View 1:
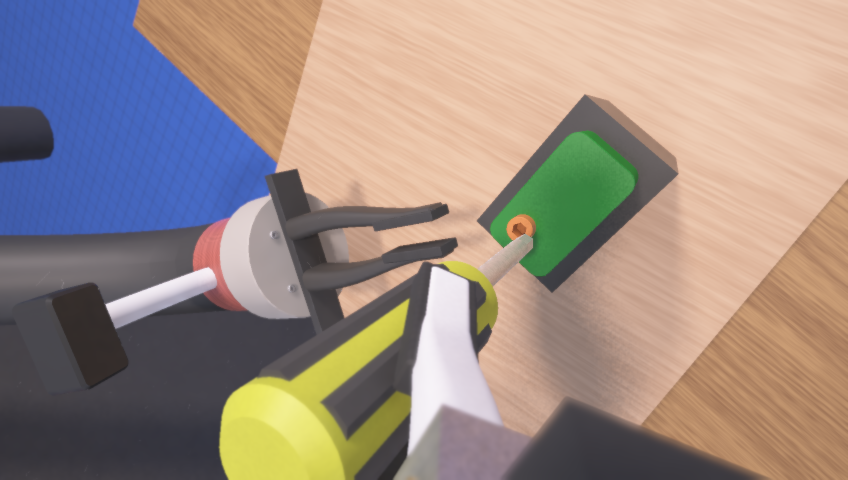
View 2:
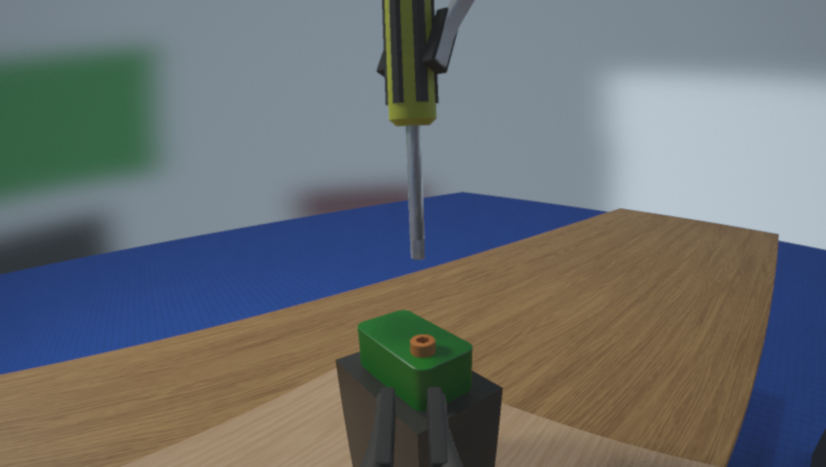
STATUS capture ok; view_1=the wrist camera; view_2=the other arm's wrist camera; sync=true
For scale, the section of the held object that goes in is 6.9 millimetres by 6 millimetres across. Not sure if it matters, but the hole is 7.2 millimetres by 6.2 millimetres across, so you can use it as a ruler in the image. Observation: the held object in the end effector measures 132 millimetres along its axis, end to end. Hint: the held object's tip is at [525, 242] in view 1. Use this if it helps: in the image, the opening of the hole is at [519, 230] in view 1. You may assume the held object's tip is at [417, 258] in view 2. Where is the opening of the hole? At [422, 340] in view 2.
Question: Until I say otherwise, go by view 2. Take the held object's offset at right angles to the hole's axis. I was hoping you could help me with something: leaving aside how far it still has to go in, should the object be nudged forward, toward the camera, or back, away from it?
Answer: forward

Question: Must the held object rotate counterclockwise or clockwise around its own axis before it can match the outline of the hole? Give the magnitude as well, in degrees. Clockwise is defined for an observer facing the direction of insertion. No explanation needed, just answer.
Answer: 11° clockwise
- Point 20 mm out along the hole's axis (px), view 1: [506, 239]
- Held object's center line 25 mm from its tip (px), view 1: [505, 259]
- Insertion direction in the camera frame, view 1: [0.43, -0.24, 0.87]
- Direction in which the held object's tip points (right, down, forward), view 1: [0.43, -0.24, 0.87]
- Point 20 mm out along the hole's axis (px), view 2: [421, 302]
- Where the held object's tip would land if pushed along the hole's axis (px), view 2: [420, 327]
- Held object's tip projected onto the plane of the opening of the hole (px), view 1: [547, 223]
